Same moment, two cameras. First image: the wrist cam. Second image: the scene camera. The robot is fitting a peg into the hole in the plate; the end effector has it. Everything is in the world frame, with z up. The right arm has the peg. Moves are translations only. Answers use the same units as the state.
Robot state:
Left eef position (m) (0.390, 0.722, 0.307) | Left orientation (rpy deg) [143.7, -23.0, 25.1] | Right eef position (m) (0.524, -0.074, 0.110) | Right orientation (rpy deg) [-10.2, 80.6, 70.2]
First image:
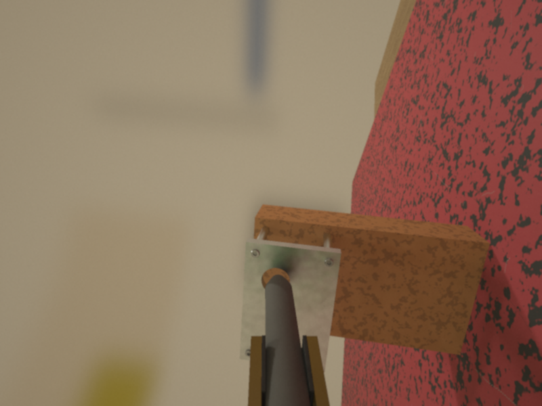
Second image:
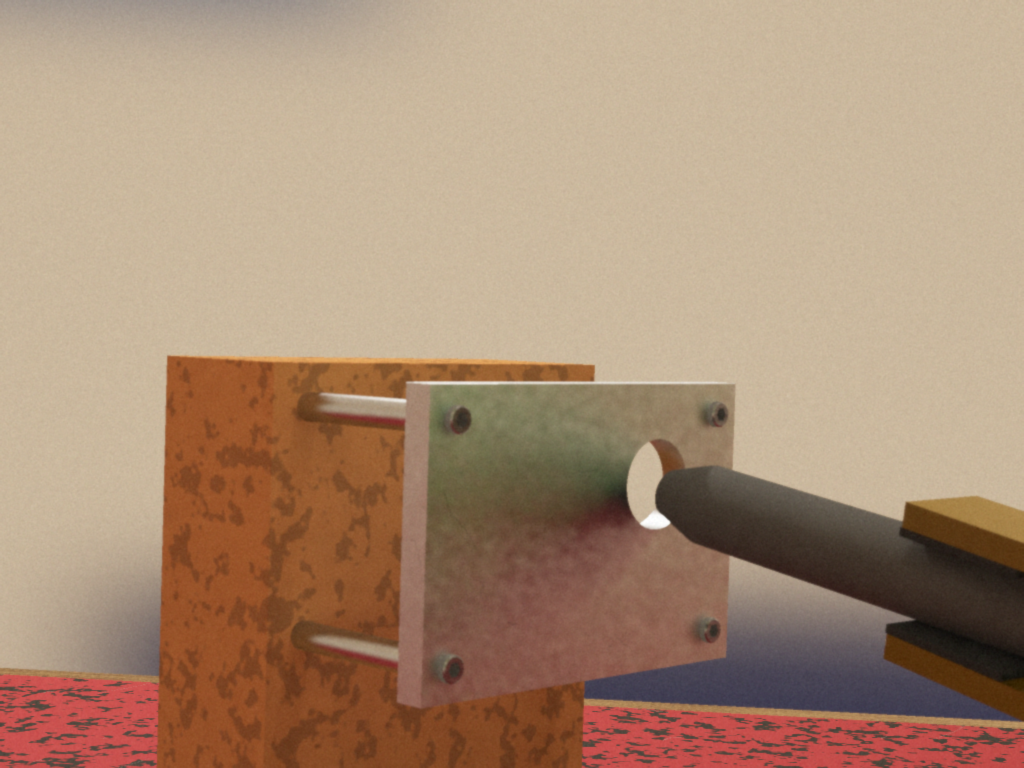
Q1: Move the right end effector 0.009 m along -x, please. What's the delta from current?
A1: (-0.009, 0.000, 0.000)
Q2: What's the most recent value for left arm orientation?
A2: [143.7, -23.0, 25.1]
